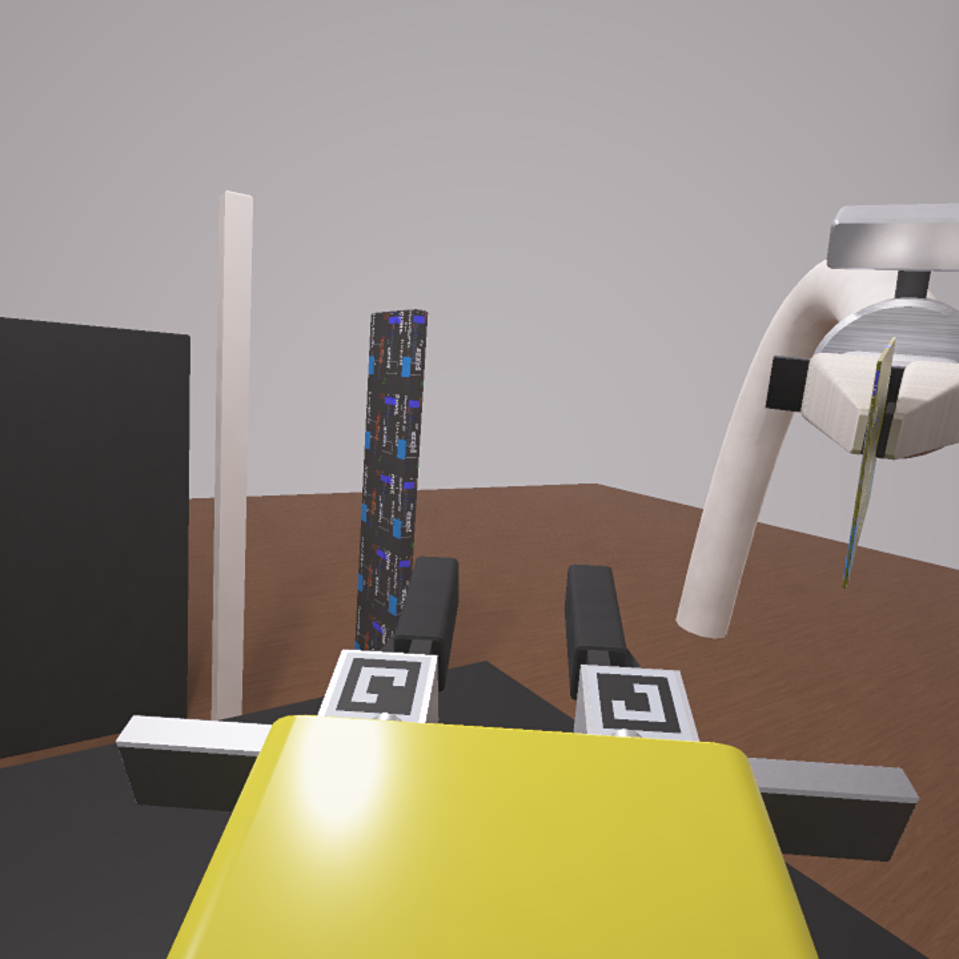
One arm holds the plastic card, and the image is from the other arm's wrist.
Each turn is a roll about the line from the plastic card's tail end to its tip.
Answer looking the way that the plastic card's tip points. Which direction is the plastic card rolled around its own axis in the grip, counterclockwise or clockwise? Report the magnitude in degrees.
3° clockwise

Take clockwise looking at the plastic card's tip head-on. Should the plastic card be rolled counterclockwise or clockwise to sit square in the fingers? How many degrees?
3° clockwise

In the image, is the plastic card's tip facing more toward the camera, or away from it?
Toward

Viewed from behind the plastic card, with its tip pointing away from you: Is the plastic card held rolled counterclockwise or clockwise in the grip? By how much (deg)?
3° clockwise
